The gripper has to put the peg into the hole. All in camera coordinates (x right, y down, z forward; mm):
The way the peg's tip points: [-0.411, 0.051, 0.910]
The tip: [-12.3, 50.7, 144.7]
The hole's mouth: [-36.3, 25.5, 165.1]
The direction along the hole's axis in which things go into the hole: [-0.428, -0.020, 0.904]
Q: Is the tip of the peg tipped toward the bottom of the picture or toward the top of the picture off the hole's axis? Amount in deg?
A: down, 4.1 degrees
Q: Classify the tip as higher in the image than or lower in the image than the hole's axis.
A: lower
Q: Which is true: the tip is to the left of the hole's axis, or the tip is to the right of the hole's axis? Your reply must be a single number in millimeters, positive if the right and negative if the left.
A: 12.8
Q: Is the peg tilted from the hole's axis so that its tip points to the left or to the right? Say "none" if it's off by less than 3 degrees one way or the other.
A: none
